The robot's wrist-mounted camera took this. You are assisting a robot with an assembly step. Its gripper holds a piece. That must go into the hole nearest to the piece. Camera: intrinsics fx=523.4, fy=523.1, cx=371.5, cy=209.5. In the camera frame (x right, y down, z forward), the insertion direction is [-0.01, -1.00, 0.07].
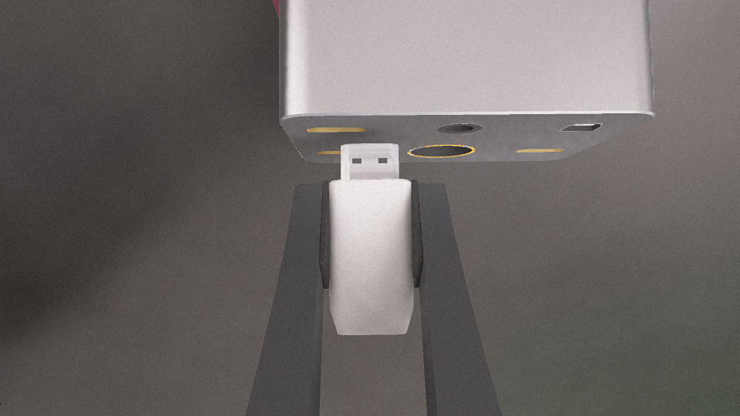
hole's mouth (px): (336, 129)
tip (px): (369, 145)
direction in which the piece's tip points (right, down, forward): [-0.01, -1.00, 0.07]
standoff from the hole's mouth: 4.4 mm
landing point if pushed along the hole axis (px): (369, 127)
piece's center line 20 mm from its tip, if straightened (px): (370, 226)
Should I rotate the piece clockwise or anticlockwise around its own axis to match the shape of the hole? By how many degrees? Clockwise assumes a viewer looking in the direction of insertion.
clockwise, 1°
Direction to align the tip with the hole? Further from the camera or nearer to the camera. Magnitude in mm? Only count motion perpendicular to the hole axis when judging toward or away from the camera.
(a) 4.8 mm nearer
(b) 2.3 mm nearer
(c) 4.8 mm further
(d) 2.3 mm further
d
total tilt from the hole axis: 0°
